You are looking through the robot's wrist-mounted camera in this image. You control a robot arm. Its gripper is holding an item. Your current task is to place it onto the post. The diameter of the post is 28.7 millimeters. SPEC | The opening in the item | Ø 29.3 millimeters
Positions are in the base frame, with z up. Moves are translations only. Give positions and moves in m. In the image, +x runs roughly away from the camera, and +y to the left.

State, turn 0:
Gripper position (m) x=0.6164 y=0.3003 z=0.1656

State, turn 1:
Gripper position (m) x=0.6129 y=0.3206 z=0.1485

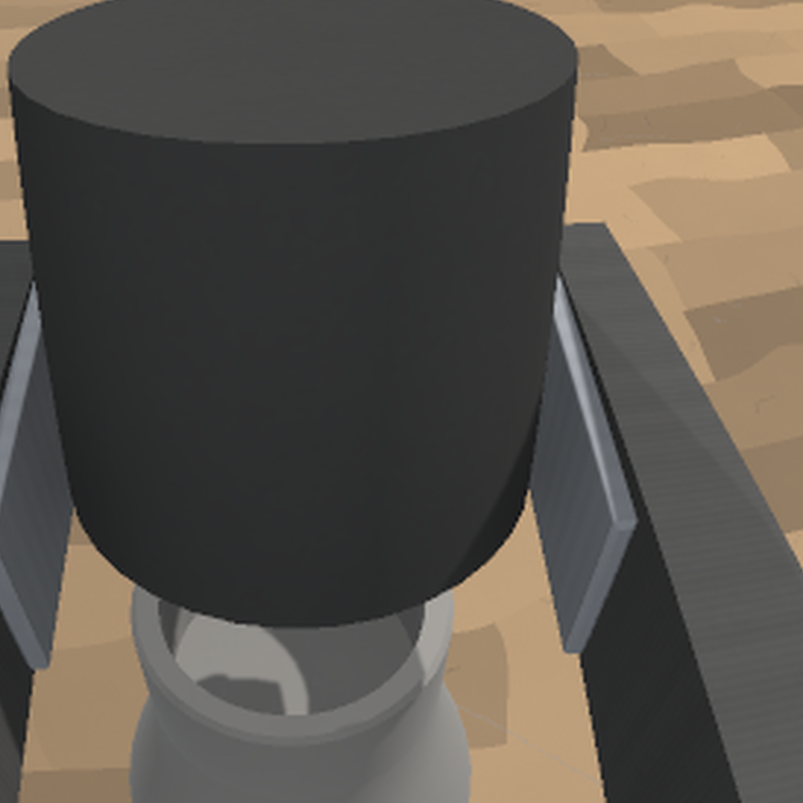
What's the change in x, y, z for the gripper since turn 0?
x=-0.0035 y=0.0203 z=-0.0171
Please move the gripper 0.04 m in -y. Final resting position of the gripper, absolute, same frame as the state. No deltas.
x=0.6129 y=0.2806 z=0.1485
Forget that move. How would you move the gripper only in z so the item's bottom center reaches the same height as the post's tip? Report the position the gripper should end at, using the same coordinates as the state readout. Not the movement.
x=0.6129 y=0.3206 z=0.1287
